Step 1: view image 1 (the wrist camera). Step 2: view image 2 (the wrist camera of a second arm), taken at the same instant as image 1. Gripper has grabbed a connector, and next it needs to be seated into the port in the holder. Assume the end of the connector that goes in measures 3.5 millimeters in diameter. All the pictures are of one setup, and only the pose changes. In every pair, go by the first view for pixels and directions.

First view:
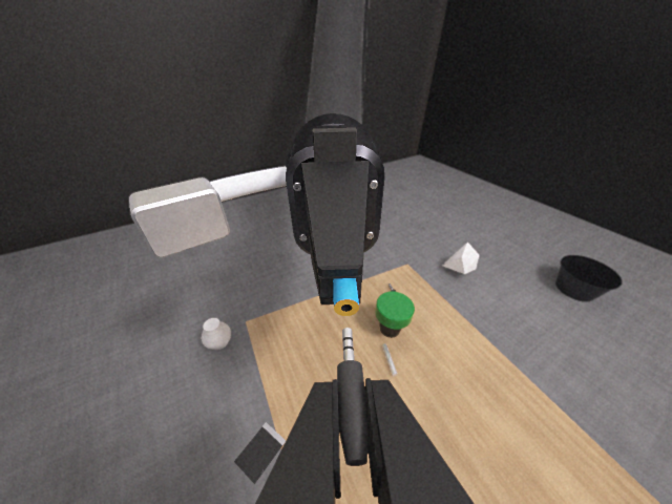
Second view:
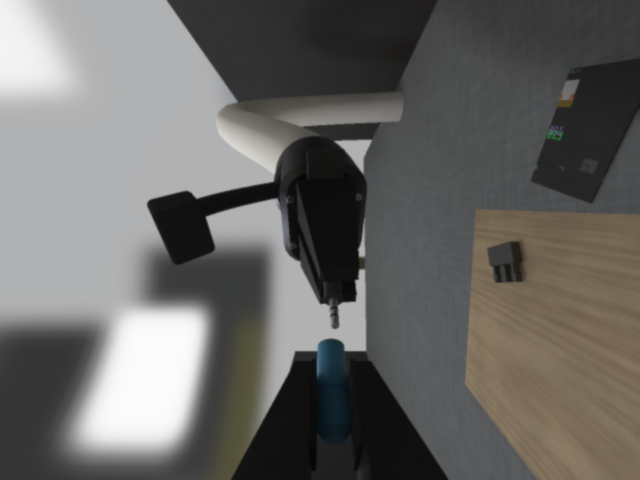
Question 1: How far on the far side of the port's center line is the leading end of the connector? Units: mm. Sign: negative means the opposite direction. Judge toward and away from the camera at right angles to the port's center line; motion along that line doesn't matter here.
+2
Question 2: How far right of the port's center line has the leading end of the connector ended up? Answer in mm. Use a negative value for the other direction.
0
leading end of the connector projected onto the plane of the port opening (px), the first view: (345, 311)
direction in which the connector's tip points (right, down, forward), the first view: [-0.03, -0.61, 0.79]

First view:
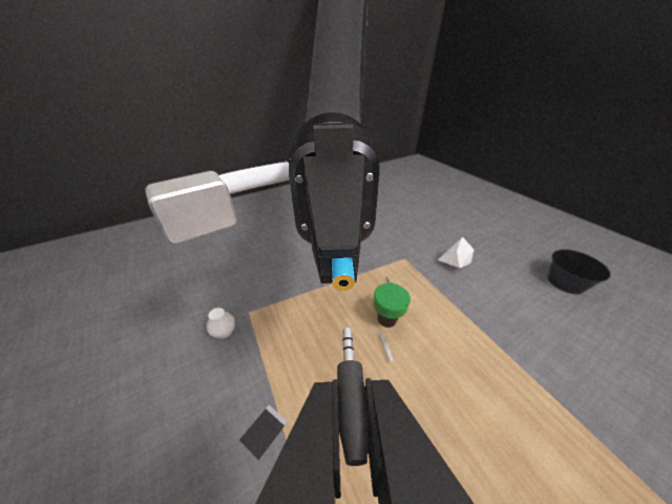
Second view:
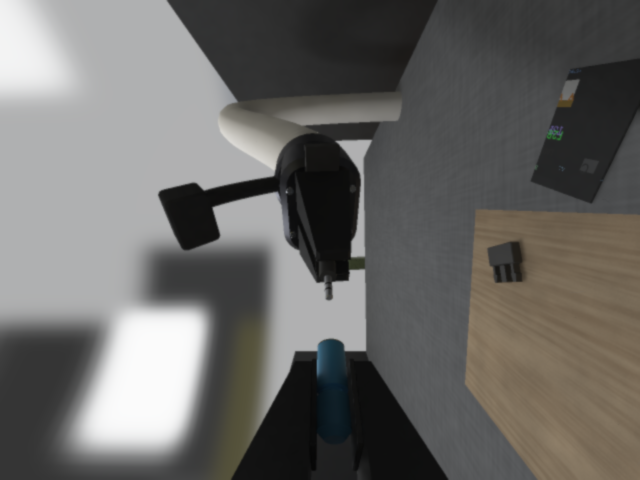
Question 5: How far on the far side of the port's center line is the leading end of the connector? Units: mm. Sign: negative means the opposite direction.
0
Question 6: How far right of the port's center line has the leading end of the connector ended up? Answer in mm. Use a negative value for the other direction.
0
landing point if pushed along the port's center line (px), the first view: (343, 283)
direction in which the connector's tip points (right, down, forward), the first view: [-0.03, -0.61, 0.79]

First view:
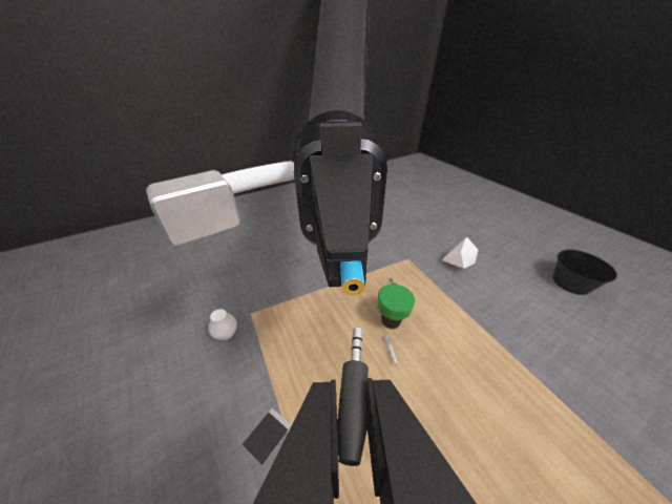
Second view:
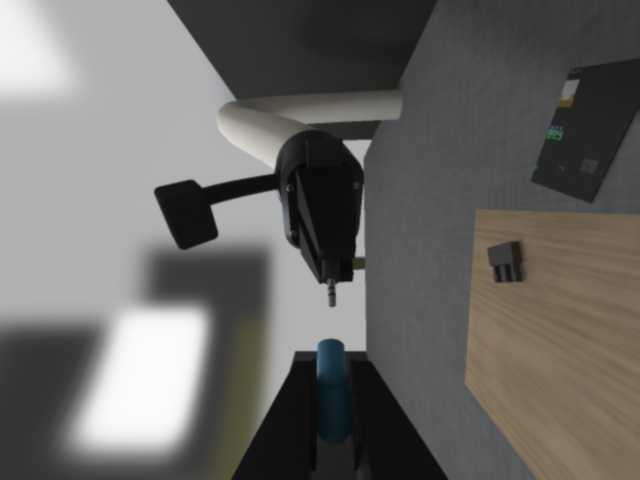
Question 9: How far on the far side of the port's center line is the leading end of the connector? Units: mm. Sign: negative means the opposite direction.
+1
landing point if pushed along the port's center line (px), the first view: (353, 289)
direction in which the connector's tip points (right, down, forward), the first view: [0.12, -0.62, 0.78]

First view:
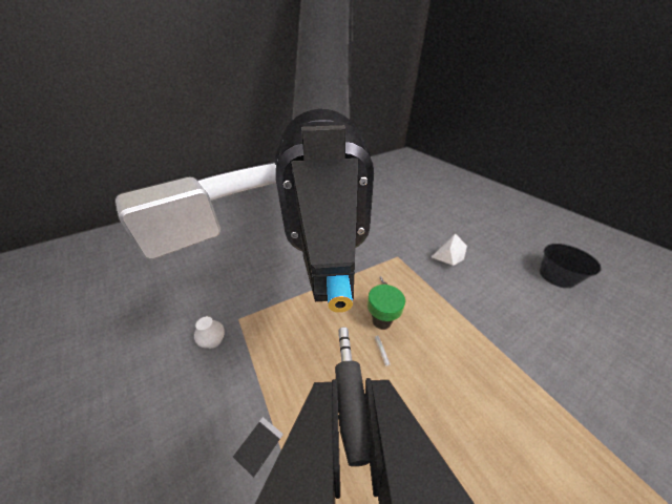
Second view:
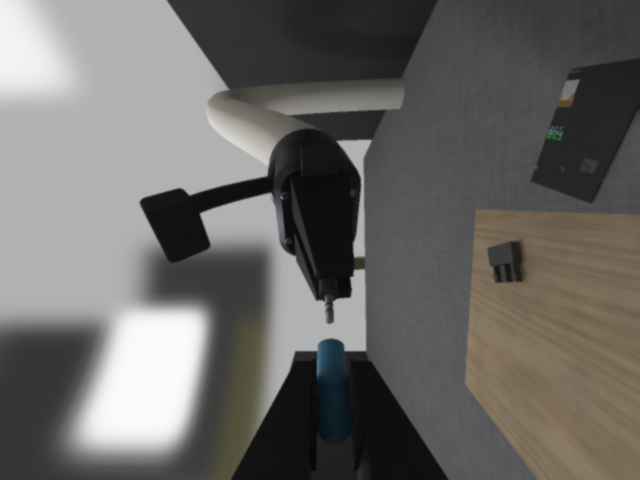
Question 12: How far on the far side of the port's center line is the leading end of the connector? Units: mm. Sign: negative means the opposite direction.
0
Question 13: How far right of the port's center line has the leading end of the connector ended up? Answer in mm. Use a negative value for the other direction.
0
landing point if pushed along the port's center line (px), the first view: (340, 304)
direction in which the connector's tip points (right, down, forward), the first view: [-0.08, -0.63, 0.77]

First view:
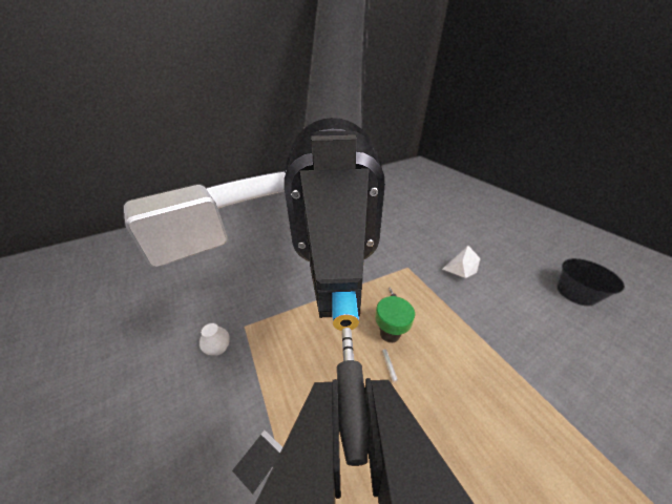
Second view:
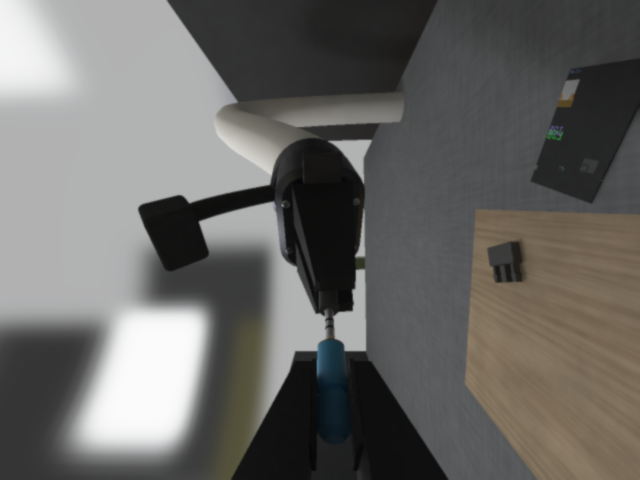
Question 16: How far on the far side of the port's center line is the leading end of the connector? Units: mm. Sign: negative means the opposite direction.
0
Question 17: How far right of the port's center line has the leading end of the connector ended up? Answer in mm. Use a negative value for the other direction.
0
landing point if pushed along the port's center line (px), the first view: (345, 322)
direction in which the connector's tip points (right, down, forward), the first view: [-0.04, -0.61, 0.79]
